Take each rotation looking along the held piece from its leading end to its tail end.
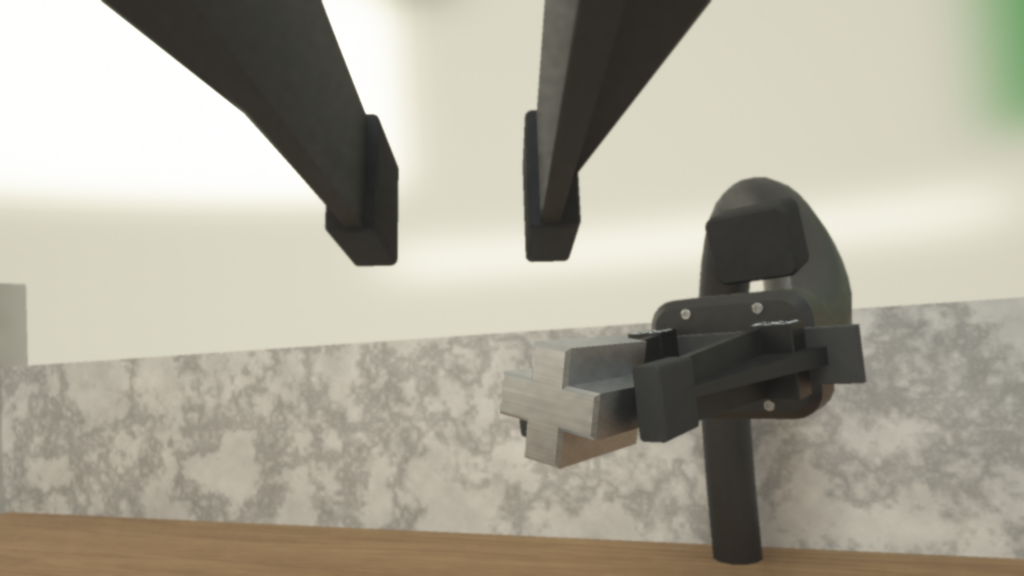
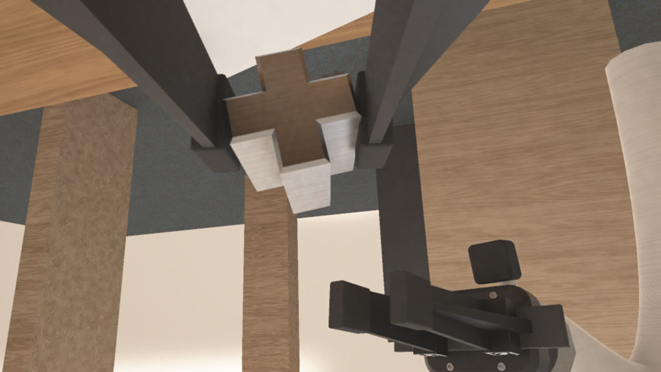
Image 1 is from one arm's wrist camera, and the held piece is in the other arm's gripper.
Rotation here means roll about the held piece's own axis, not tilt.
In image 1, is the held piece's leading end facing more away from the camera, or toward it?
Toward
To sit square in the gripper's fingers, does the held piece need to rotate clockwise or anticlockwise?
Anticlockwise
